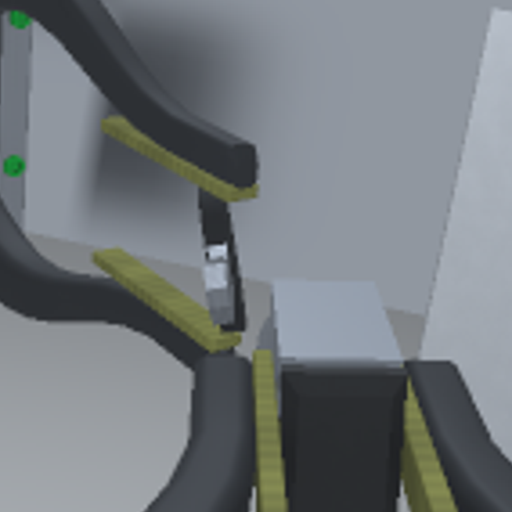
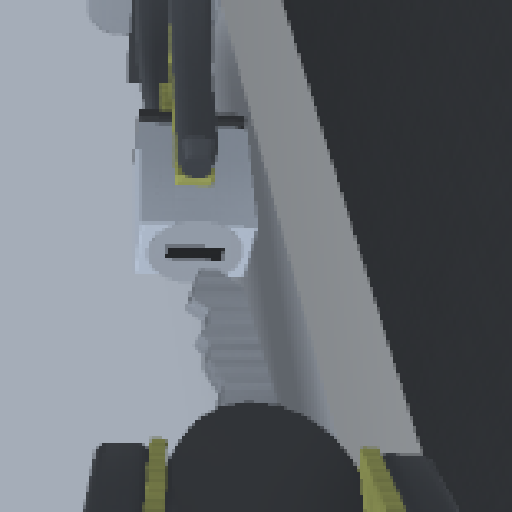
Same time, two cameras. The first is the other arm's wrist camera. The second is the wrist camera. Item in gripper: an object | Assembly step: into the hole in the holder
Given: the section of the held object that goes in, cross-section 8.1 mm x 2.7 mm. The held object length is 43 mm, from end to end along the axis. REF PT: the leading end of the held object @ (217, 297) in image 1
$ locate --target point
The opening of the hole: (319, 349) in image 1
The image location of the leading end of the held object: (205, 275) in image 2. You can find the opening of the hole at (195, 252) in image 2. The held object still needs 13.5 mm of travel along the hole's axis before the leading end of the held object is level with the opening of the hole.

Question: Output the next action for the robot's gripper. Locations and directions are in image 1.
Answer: Swing the object's tail end 10° toward the camera, pivoting on its leading end. Turn it 11° counterclockwise, as seen from its tail end. Shift the object 11.4 mm right and 2.0 mm away from the camera. Then guide it straight in.

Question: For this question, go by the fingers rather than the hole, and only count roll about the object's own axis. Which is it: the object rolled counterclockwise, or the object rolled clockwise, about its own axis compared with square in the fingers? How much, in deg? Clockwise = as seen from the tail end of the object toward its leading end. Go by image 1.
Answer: clockwise, 16°
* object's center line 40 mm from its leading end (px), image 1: (223, 247)
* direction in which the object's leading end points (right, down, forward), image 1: [0.01, 0.09, -1.00]
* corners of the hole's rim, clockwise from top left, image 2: (167, 244), (225, 247), (222, 260), (165, 258)
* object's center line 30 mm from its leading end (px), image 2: (264, 487)
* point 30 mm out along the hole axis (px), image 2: (206, 433)
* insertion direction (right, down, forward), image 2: [-0.06, -0.77, 0.64]
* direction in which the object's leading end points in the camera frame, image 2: [-0.22, -0.78, 0.59]
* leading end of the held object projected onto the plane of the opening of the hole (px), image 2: (200, 198)
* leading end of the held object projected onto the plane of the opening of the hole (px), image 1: (216, 341)

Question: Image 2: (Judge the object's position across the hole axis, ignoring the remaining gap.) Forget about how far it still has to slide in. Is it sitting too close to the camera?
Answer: Yes
